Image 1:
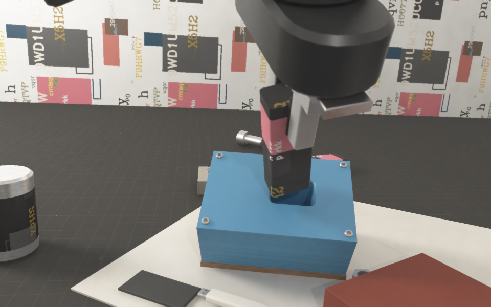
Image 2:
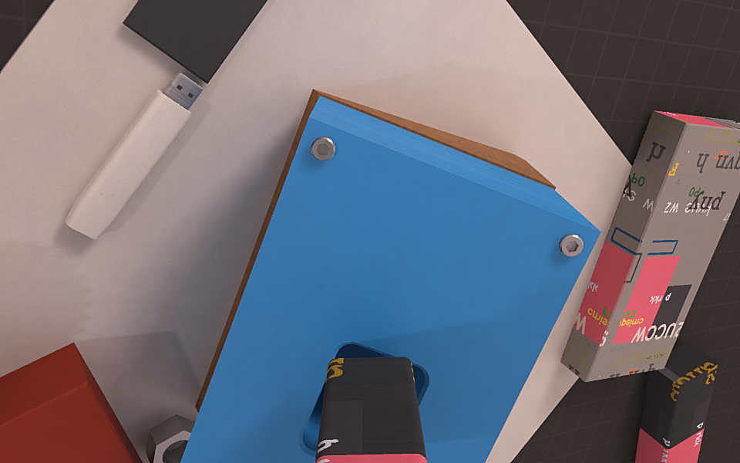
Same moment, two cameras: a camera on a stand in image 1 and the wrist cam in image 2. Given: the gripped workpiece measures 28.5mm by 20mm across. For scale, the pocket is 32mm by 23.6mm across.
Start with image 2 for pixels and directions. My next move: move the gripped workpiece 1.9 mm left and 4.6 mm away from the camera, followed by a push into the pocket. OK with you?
Not yet. Swing the gripped workpiece's rear end 4.1 degrees away from the camera, pivoting on its tip. Roll it 22.8 degrees clockwise, as seen from its rear end. Then make that move, and guide it straight in.
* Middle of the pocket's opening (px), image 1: [292, 191]
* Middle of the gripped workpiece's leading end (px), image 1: [286, 182]
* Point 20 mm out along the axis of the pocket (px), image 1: [294, 173]
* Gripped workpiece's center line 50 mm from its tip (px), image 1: [287, 133]
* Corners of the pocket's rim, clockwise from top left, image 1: [271, 177], [314, 180], [314, 205], [269, 202]
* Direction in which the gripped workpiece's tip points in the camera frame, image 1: [0.06, 0.67, 0.74]
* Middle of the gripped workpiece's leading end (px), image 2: [371, 413]
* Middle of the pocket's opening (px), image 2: [363, 410]
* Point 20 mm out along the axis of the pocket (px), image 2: [363, 455]
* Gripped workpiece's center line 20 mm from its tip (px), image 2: [371, 455]
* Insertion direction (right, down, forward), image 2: [-0.01, -0.28, 0.96]
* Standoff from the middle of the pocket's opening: 9.3 mm
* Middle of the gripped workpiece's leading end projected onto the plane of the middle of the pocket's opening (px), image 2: [370, 394]
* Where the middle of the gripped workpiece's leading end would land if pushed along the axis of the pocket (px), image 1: [285, 190]
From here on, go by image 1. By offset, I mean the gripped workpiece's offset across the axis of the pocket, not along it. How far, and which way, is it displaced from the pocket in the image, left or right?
5.0 mm left
